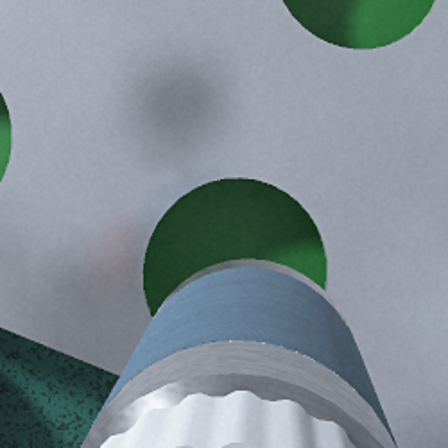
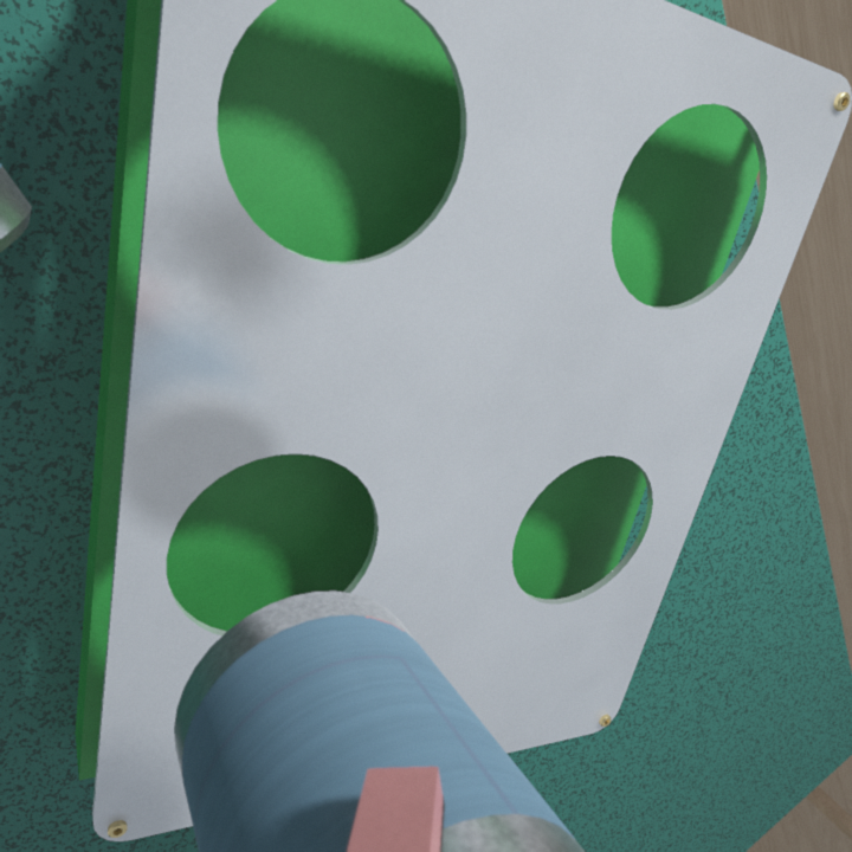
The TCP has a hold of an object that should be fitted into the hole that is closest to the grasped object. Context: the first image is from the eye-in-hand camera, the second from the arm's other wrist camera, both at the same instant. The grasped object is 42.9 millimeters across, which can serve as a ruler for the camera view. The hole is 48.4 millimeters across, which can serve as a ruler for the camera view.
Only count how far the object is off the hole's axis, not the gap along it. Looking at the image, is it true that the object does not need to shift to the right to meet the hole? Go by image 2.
No
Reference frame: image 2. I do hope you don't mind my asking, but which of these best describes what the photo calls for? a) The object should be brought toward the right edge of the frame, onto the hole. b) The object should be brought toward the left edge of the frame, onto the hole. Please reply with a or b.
a
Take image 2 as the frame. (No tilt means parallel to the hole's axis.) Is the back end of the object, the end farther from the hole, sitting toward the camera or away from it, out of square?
Toward the camera
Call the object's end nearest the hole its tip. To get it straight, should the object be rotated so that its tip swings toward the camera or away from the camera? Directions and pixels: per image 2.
Toward the camera
